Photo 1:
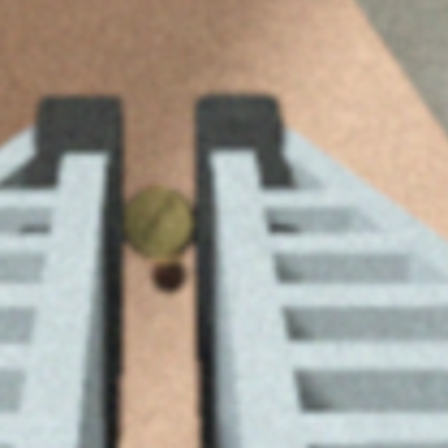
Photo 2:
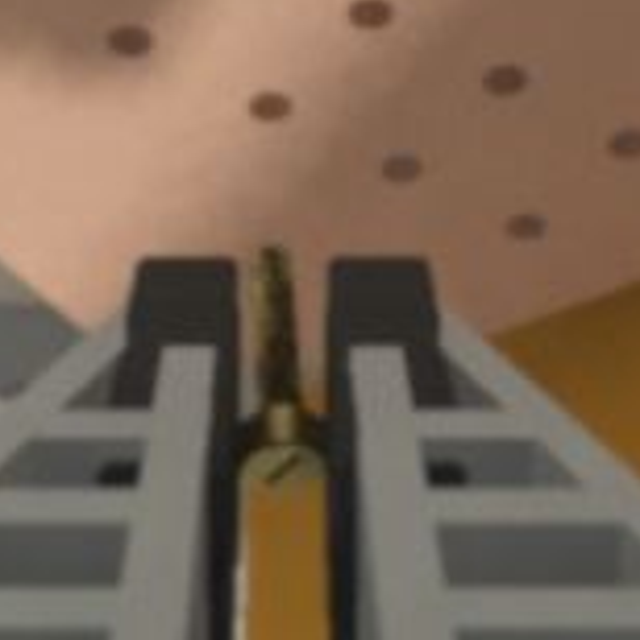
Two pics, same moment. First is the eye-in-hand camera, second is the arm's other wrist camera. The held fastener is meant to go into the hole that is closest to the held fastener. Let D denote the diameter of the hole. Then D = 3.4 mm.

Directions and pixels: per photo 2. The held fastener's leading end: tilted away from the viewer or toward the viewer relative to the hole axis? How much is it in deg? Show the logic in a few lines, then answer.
If it were straight, the held fastener would be seen about 53° from end-on
It's seen about 53° from end-on
Its back end leans 53 - 53 = 0°
Answer: 0°

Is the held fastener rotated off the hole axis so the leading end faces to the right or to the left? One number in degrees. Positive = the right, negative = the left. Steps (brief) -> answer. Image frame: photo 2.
Leading end at [271, 256]
10 mm back along its center line: [278, 381]
If it were straight, that would be at [270, 381]
The difference has a component of 8.4 px to the right
At about 15.38 px/mm, that's 8.4 / 15.38 = 0.5 mm
Its back end leans asin(0.5 / 10) = 3° that way, so its leading end points to the left
Answer: -3

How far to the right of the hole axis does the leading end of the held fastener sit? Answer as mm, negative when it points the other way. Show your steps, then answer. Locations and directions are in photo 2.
Leading end at [271, 256], hole at [270, 107]
Gap along the axis ≈ 13.1 mm
Pushed straight in, it lands at [271, 113]
Its miss has a component of 1.6 px to the right
Scale that way ≈ 13.52 px/mm
Offset = 1.6 / 13.52 = 0.1 mm
Answer: 0.1
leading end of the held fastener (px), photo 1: [168, 249]
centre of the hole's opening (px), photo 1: [169, 275]
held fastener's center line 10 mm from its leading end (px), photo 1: [162, 233]
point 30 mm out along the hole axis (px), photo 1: [171, 228]
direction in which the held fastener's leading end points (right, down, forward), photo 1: [0.06, 0.25, 0.97]
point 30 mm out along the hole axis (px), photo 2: [267, 472]
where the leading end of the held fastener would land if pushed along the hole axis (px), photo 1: [168, 268]
